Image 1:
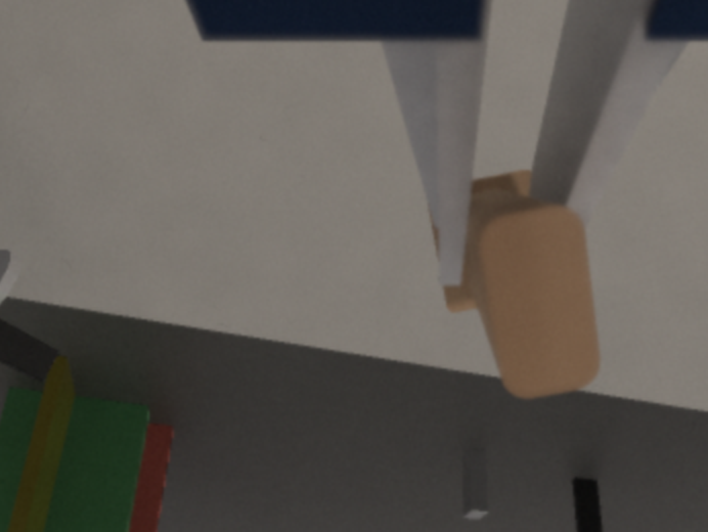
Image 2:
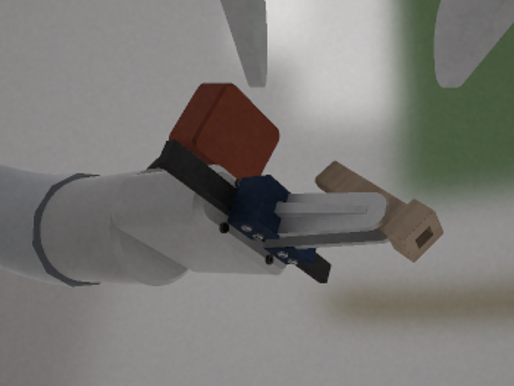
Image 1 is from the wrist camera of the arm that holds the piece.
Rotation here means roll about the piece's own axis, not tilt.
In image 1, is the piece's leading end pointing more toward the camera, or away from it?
away
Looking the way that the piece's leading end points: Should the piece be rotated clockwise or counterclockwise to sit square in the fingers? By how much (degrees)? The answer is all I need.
clockwise, 11 degrees
